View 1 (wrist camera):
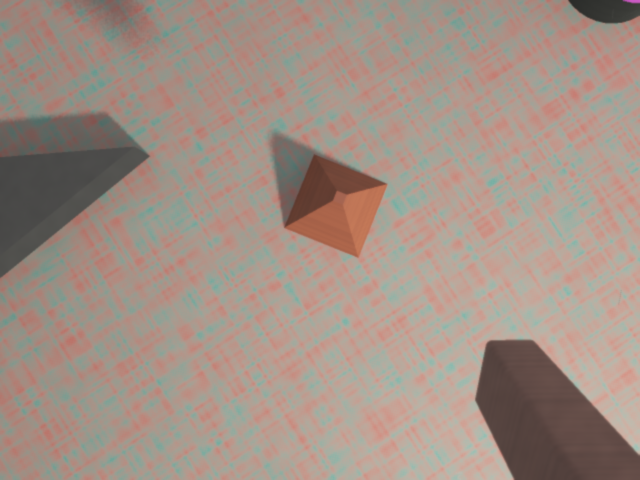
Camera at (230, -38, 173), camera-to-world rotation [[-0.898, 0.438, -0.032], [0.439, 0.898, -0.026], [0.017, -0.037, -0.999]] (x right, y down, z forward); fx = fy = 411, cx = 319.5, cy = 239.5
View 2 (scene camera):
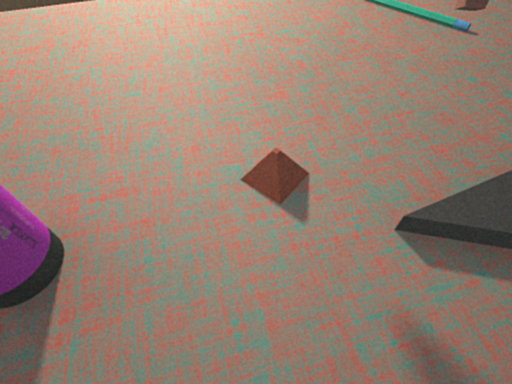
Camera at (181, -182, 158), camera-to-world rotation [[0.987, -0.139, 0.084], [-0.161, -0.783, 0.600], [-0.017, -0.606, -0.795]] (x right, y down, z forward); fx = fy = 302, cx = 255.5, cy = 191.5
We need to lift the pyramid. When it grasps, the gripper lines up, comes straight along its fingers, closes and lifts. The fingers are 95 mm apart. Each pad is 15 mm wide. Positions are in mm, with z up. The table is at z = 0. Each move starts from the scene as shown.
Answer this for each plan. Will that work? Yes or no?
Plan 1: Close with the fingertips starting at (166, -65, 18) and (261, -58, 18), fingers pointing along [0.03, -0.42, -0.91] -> No
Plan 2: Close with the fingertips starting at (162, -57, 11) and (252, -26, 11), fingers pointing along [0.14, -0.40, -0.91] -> No
